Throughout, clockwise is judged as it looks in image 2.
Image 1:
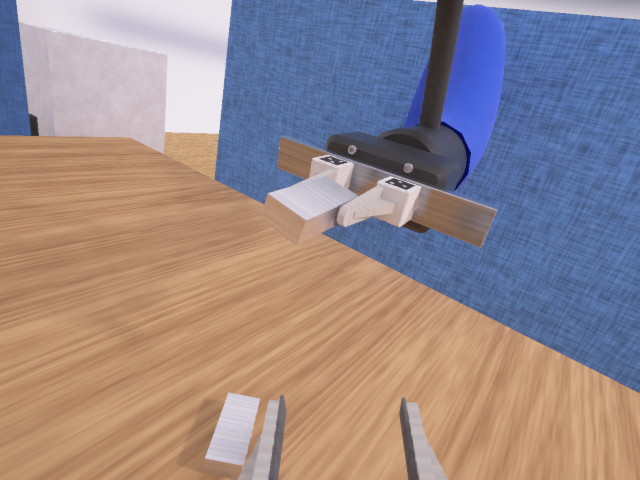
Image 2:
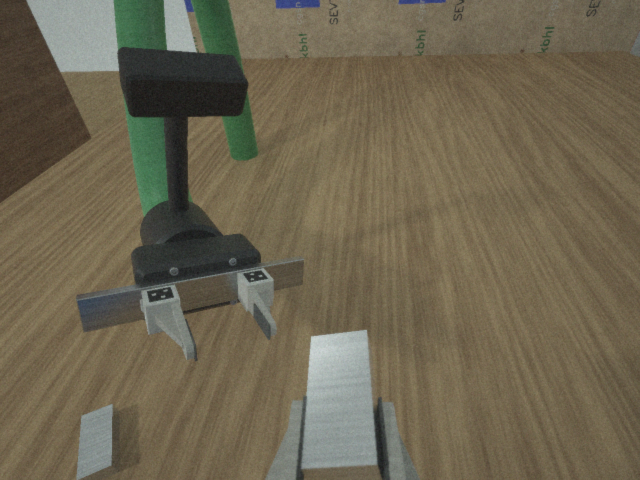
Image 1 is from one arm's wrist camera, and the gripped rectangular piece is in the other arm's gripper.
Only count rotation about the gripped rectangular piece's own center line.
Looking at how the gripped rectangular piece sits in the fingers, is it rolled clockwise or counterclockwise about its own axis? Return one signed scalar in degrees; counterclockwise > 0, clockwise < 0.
+11.2
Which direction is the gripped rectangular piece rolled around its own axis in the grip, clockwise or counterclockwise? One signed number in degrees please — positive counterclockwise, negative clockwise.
+11.2
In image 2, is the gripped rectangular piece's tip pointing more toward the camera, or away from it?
Away
